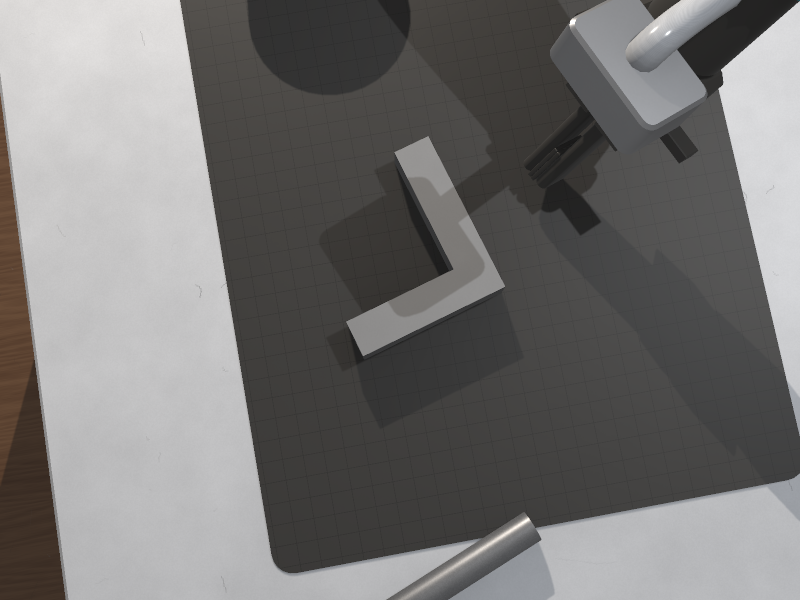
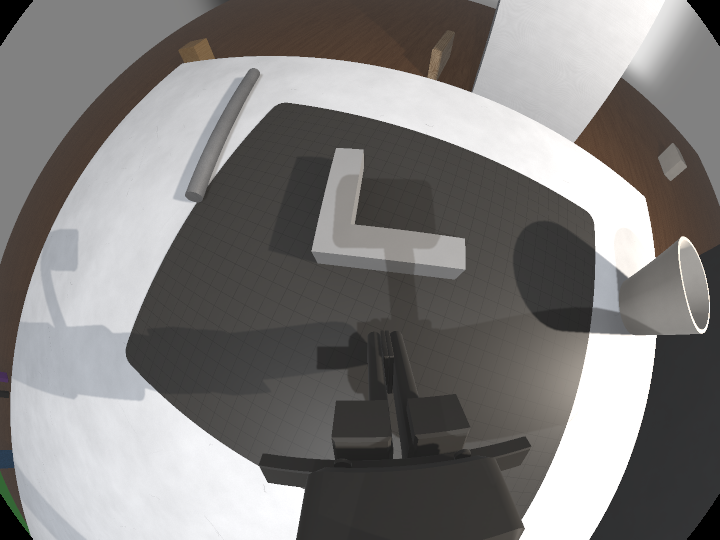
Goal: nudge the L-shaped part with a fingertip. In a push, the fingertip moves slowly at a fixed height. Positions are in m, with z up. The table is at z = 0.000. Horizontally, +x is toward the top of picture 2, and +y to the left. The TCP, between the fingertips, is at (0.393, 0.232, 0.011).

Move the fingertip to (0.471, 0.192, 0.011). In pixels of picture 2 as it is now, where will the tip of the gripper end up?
(442, 221)

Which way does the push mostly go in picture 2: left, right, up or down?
up

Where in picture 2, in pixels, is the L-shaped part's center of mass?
(369, 224)

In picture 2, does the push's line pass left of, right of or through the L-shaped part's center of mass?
Right of it

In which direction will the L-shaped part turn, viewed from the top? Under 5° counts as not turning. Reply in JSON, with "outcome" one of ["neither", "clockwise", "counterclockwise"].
{"outcome": "counterclockwise"}
